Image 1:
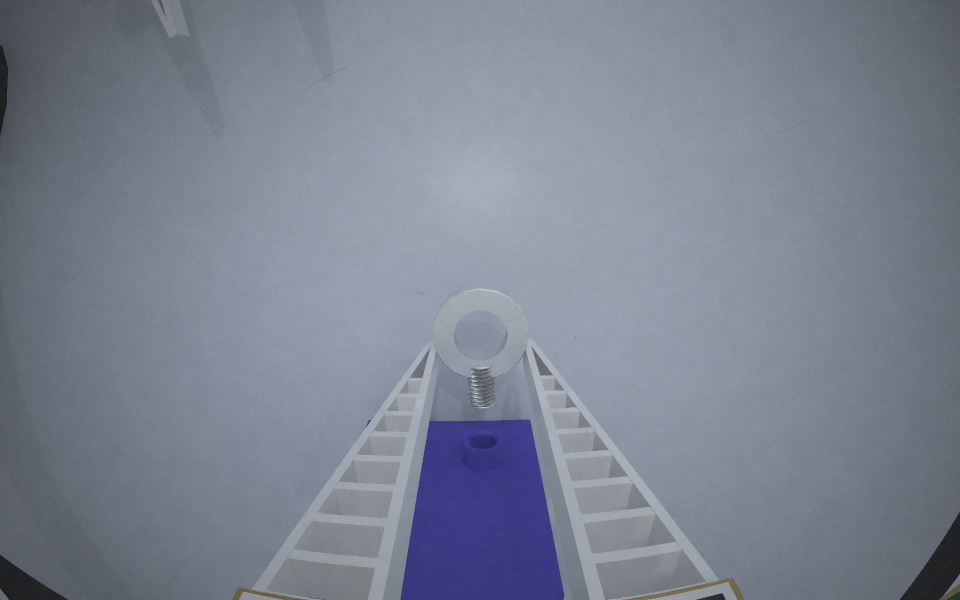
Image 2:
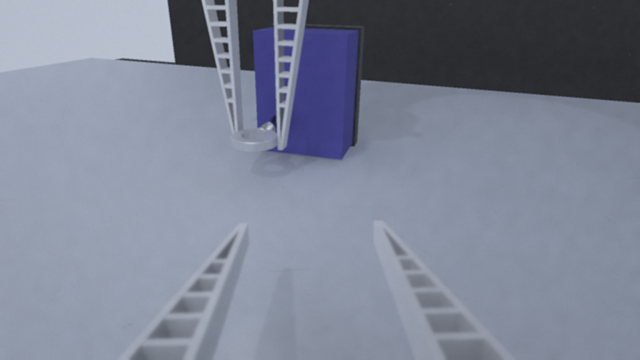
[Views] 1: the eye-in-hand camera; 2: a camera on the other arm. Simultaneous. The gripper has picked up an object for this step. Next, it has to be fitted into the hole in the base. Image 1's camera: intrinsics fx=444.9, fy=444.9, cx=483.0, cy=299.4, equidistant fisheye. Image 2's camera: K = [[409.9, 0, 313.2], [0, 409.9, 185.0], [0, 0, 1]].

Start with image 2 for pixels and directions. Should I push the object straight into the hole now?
Yes. It's lined up and straight, so slide it straight in.
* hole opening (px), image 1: (482, 439)
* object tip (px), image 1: (481, 402)
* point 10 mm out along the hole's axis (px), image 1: (481, 411)
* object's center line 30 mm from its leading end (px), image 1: (479, 303)
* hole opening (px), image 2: (276, 122)
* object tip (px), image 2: (269, 128)
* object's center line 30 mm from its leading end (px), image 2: (248, 144)
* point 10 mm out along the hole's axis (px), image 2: (271, 127)
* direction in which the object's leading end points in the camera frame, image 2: [0.28, -0.40, 0.87]
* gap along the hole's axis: 13.0 mm
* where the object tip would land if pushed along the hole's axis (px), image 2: (276, 122)
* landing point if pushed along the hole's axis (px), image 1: (482, 439)
